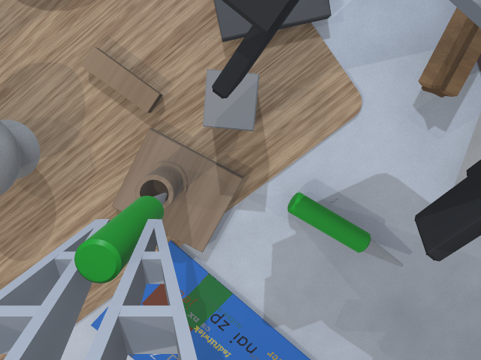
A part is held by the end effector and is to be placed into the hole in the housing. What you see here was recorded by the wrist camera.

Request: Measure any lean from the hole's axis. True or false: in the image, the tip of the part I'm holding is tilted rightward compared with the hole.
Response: True
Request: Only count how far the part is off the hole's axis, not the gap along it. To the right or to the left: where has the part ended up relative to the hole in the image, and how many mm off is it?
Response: To the right, 5.2 mm
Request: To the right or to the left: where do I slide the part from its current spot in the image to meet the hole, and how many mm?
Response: To the left, 5.2 mm
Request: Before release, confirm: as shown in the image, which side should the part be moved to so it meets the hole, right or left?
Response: Left
